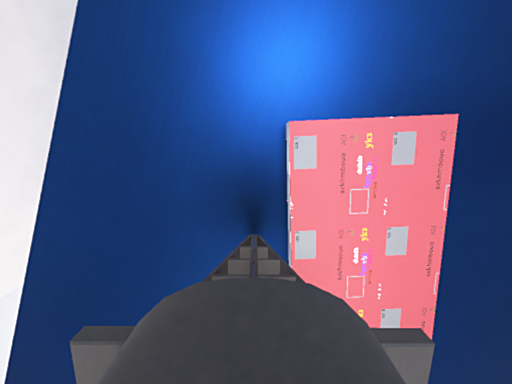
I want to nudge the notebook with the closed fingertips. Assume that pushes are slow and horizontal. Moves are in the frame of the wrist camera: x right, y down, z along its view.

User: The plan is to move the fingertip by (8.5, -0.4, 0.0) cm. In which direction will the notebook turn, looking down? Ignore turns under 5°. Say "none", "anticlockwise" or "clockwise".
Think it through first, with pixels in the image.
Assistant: The push goes from (254, 239) to (388, 233).
In the image, it goes mostly right.
The center of mass is at (362, 237).
The push's line passes through the center of mass.
Pushing right, through the center of mass, slides it with almost no turn.
Answer: none
